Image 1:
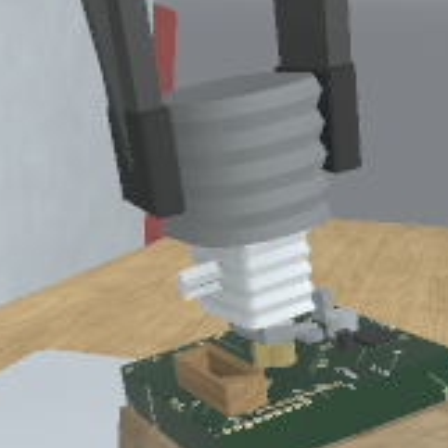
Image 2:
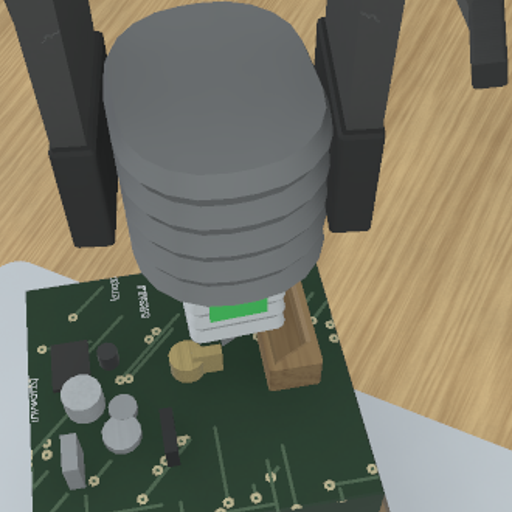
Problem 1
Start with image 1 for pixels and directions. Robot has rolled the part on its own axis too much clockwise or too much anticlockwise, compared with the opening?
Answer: anticlockwise
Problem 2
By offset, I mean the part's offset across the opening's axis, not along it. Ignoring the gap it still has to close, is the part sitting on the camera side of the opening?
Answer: No
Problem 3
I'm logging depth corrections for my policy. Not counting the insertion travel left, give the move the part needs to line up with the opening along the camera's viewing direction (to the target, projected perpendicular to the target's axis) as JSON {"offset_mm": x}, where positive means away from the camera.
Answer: {"offset_mm": -3.4}
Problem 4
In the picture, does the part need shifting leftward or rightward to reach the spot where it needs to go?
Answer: It needs shifting leftward.
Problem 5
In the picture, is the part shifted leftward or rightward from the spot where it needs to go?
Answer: It's shifted rightward.
